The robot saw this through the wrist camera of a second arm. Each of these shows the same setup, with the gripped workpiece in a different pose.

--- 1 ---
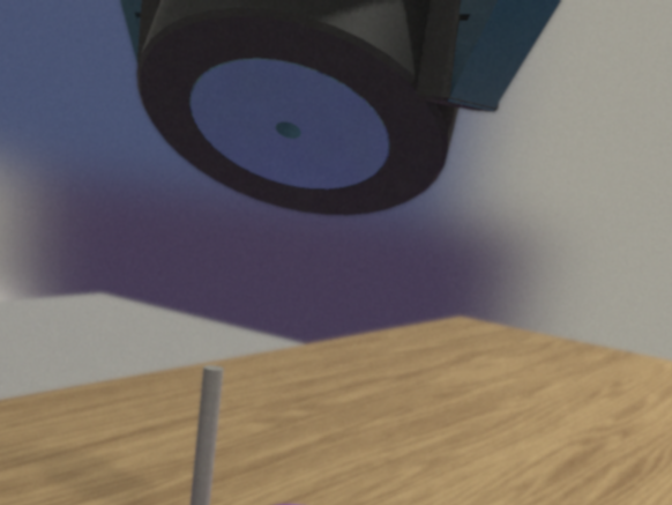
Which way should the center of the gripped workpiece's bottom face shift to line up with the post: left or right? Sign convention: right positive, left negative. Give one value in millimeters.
-8.2

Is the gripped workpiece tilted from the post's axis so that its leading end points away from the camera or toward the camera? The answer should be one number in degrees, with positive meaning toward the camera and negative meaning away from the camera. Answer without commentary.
32.4

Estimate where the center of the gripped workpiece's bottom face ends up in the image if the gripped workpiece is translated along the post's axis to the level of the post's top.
x=260, y=369

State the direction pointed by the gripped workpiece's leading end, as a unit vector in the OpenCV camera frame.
[-0.27, 0.92, -0.28]

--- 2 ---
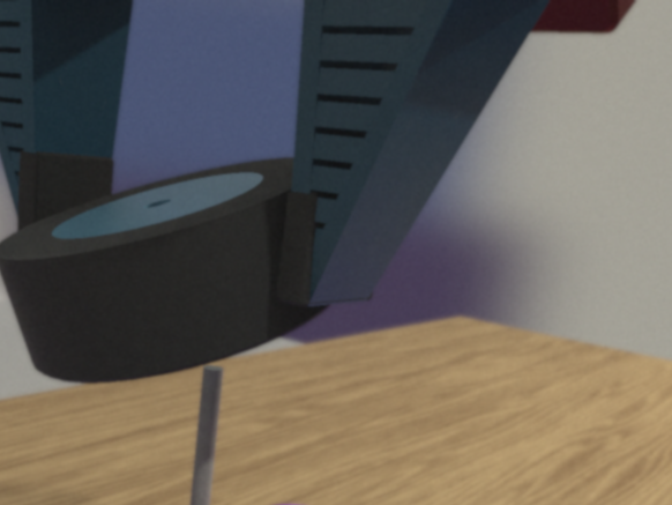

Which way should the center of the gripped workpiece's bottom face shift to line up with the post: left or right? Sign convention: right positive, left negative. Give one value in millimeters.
4.8

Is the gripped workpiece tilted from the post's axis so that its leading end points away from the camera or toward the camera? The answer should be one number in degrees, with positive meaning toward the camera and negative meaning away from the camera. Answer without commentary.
-6.5

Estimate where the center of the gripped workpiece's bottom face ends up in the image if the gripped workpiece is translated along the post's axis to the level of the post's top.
x=184, y=373

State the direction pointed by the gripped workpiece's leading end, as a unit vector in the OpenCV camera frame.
[0.24, 0.89, 0.38]

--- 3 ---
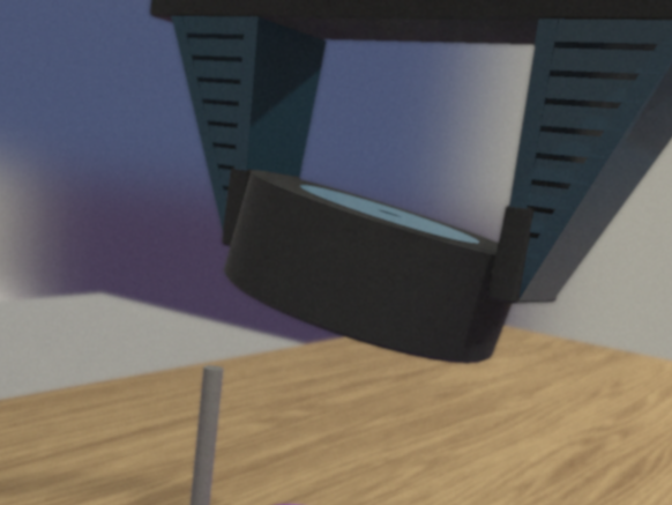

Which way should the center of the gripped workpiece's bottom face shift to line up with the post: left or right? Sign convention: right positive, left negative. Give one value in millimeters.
-24.3

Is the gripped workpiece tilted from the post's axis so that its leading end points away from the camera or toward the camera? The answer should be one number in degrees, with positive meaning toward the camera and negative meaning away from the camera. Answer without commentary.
-1.9

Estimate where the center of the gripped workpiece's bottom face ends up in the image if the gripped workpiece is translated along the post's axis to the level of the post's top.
x=349, y=362

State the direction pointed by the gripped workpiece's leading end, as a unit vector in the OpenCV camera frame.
[-0.28, 0.91, 0.31]

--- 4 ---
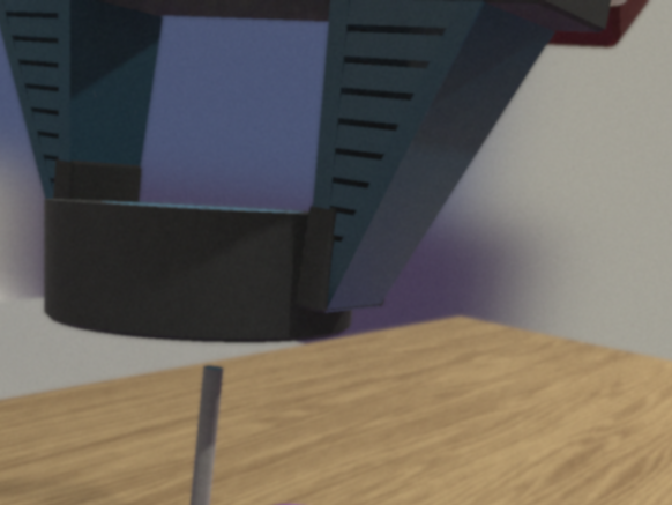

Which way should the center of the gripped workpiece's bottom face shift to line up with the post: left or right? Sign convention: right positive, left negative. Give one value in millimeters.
3.3

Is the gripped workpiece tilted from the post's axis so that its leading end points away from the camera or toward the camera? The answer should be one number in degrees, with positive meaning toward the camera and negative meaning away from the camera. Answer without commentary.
3.0

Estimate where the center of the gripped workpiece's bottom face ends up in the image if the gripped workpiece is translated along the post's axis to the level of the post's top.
x=194, y=362

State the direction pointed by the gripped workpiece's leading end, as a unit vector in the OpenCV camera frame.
[-0.05, 0.97, 0.23]

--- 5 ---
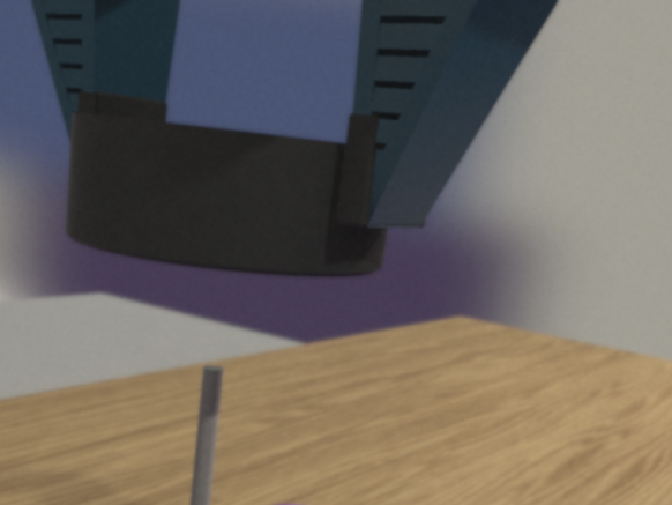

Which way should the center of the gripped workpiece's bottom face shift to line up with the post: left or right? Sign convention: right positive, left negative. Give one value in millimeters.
0.0

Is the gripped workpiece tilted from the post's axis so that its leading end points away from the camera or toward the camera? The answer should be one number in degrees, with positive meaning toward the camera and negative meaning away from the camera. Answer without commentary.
0.0

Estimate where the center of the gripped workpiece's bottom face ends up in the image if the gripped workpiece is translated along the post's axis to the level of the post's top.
x=213, y=367

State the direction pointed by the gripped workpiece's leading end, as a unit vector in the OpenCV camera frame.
[-0.11, 0.96, 0.27]

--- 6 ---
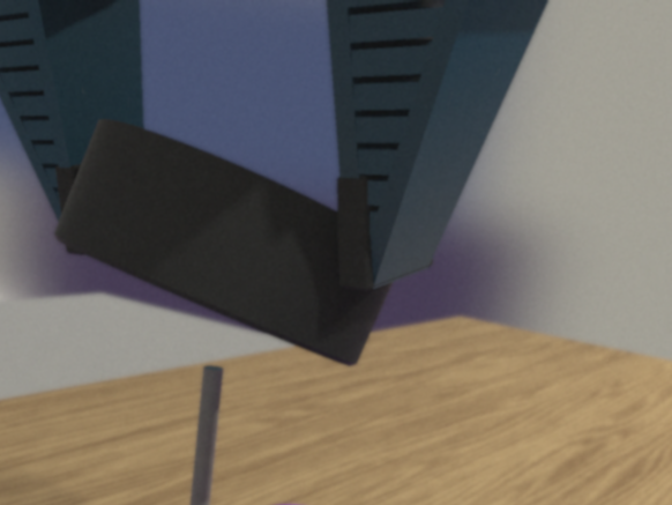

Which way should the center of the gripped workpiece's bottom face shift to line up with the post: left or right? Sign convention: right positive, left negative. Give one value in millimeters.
2.2

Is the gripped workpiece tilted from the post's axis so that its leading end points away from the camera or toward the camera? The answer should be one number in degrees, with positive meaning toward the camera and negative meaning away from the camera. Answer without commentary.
8.2

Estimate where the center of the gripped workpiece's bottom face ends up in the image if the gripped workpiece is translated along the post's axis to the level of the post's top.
x=199, y=376

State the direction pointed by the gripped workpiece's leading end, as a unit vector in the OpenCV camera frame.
[-0.39, 0.91, 0.11]

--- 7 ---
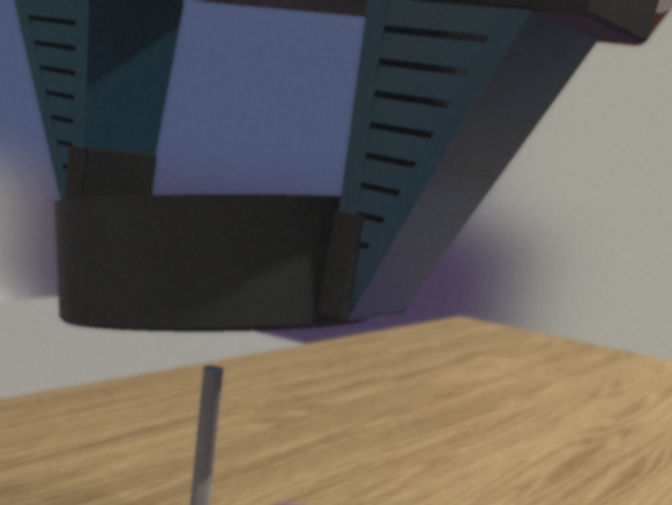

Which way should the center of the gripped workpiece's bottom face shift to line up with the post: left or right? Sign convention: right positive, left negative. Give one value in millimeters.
0.1

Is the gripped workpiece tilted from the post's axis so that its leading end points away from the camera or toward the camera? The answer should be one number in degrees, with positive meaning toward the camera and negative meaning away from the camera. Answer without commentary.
5.7

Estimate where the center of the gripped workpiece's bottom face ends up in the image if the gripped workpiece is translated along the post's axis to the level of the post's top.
x=212, y=369

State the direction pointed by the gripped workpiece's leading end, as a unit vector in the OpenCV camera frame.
[0.01, 0.98, 0.18]

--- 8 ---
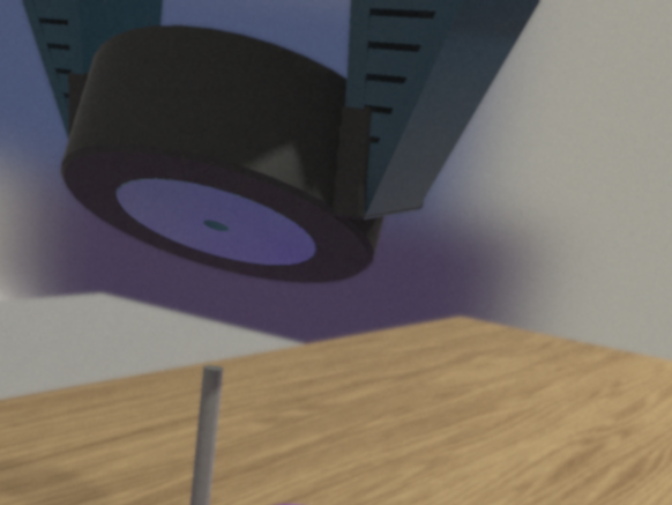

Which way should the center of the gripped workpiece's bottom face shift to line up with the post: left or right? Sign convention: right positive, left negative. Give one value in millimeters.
1.9

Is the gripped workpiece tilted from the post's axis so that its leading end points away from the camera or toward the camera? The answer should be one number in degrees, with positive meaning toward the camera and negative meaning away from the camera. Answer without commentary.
22.8

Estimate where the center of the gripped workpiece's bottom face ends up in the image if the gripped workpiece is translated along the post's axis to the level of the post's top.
x=202, y=369

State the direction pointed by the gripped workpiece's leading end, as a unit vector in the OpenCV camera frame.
[-0.26, 0.96, -0.13]
